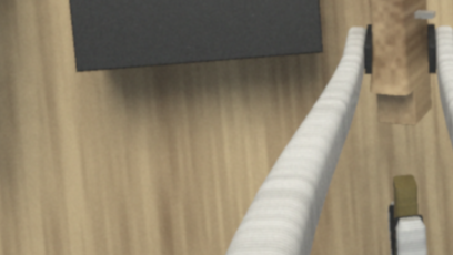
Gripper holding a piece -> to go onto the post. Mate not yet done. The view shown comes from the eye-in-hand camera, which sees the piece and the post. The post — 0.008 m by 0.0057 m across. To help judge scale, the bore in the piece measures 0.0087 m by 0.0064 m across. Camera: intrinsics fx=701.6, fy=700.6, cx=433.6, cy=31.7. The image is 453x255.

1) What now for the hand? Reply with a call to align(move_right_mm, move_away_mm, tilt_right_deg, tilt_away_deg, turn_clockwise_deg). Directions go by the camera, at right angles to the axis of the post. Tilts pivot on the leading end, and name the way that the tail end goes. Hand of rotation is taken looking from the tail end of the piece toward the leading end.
align(-0.7, 3.6, 1, 1, -30)

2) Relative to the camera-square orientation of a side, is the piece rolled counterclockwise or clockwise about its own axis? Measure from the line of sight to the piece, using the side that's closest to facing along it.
clockwise

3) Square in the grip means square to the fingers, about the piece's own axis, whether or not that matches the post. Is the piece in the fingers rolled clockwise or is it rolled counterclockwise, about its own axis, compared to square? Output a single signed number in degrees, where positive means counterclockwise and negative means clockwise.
-21

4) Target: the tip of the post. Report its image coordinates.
[405, 181]

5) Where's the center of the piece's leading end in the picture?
[405, 115]

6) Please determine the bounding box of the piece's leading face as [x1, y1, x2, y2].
[377, 104, 432, 126]

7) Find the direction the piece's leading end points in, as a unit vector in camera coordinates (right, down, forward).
[0.04, 0.96, 0.26]

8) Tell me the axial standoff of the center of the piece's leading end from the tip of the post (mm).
20
